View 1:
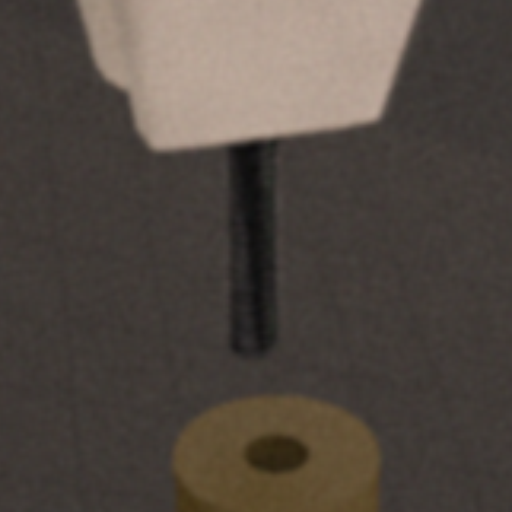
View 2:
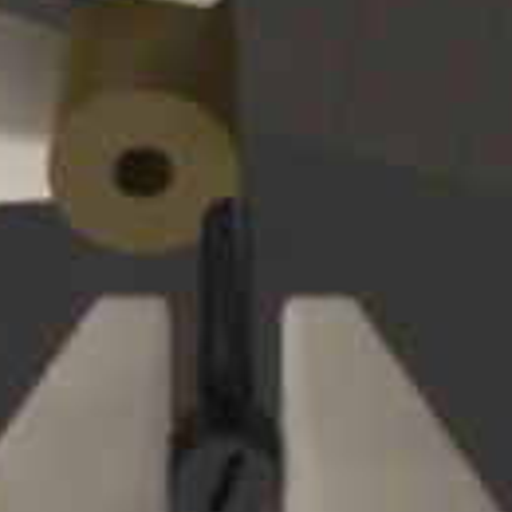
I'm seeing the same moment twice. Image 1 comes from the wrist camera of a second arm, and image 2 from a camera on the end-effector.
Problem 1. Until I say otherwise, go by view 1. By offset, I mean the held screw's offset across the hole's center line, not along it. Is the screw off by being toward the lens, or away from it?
Away from the lens, 6 mm.

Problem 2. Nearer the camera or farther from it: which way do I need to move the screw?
Nearer the camera.
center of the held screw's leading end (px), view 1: (253, 346)
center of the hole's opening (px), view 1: (276, 453)
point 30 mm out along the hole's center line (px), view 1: (276, 74)
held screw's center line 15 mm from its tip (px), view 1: (251, 168)
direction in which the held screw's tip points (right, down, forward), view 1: [0.00, 0.89, 0.45]
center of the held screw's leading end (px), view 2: (226, 217)
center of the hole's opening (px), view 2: (142, 172)
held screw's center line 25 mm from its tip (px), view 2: (226, 451)
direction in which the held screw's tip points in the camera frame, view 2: [0.02, -0.40, 0.92]
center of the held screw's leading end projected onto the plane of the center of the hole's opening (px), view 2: (226, 176)
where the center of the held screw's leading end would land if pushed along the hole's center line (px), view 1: (253, 404)
